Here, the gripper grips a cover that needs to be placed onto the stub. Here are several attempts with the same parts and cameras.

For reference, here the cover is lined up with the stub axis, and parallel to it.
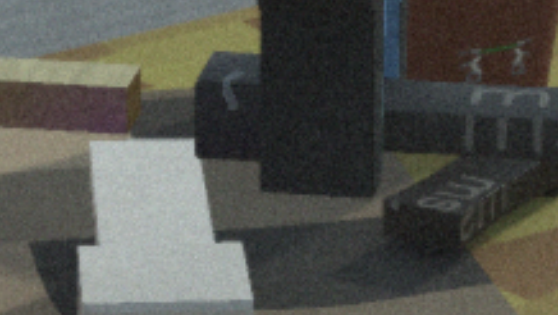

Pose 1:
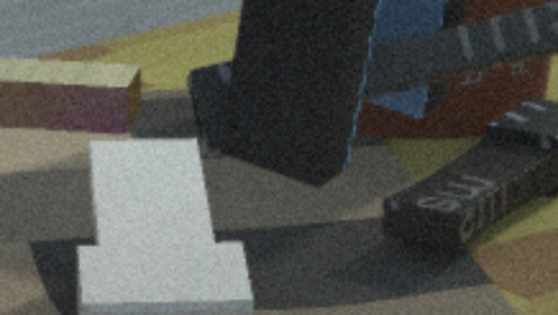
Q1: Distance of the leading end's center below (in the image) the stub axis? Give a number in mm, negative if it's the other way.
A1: +1.4
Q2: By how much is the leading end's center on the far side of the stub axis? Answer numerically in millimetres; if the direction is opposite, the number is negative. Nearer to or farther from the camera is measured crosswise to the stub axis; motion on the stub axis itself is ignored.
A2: -3.6
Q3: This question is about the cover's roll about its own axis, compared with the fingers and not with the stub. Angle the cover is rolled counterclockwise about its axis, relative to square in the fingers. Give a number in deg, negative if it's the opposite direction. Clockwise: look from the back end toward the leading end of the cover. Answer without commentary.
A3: -15
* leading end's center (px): (196,114)
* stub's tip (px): (133,99)
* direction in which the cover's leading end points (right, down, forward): [-0.97, 0.22, -0.11]

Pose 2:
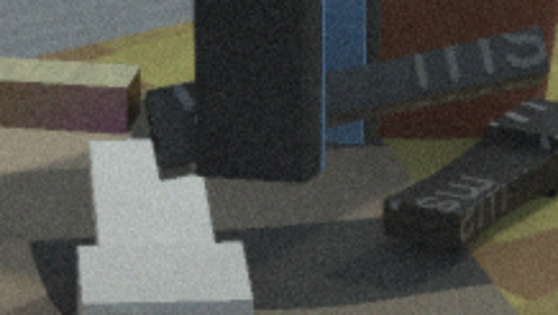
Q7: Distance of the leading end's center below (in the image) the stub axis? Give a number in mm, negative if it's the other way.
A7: +4.7
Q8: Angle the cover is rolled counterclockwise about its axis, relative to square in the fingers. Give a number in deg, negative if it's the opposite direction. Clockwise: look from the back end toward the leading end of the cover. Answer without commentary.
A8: -14
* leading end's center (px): (153,136)
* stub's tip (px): (133,99)
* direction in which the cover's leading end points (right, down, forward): [-0.97, 0.19, -0.12]

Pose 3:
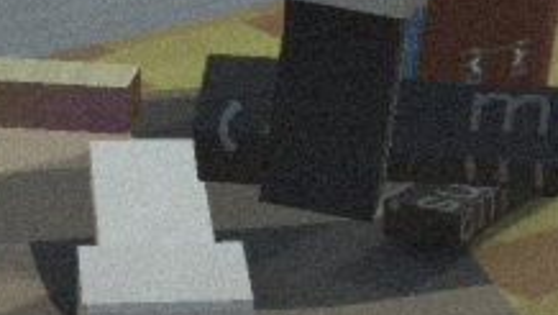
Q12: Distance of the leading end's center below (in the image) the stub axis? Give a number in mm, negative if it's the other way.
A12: +1.7
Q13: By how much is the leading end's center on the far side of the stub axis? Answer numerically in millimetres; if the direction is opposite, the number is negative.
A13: -4.2
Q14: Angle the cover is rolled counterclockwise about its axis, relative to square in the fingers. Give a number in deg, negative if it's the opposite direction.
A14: +30
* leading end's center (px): (202,117)
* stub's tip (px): (133,99)
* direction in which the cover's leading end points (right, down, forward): [-0.99, -0.05, 0.14]

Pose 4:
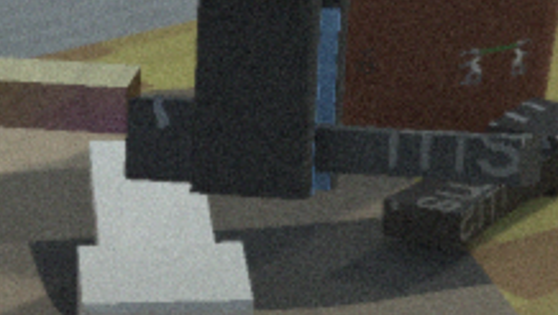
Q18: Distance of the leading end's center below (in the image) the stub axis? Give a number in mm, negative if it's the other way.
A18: +4.8
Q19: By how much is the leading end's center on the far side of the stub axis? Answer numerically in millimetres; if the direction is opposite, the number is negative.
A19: +1.7
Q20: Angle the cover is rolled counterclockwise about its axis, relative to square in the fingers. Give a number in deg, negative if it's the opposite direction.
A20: 0
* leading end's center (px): (140,136)
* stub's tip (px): (133,99)
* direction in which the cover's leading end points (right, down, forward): [-0.97, -0.03, 0.25]

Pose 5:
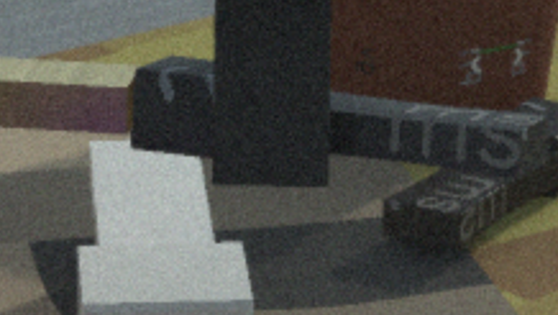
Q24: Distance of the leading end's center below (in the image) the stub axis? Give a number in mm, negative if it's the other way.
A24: +0.1
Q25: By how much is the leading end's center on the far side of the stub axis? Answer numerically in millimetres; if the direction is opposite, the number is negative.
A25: -0.1
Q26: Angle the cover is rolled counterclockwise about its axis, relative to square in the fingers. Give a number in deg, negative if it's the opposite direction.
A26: 0
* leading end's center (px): (150,101)
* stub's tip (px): (133,99)
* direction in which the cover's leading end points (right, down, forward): [-0.95, -0.08, 0.31]

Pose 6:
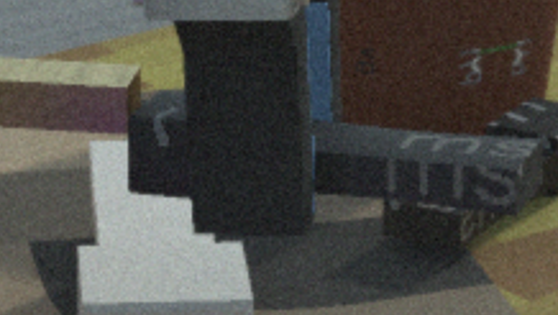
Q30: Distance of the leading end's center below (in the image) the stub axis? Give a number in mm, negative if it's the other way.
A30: +5.3
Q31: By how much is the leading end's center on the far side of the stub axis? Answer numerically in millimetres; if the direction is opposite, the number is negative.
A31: +3.3
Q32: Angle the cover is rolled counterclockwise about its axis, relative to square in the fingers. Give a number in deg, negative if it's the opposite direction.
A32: 0
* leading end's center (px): (144,140)
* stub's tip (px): (133,99)
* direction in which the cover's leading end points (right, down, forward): [-0.96, -0.06, 0.28]

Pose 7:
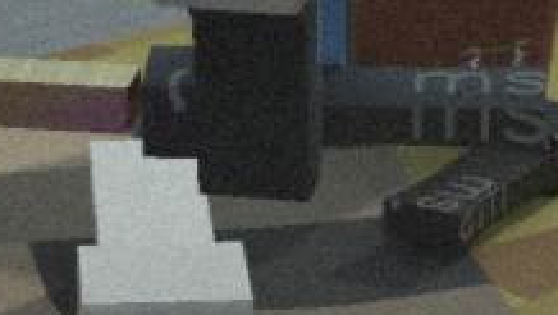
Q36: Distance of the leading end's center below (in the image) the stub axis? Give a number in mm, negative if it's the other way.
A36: 0.0
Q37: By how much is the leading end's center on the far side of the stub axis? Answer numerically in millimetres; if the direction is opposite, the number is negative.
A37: 0.0
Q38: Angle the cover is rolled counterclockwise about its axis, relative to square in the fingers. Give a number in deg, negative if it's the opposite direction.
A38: 0
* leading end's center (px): (146,100)
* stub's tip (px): (133,99)
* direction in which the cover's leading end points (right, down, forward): [-1.00, -0.02, 0.05]
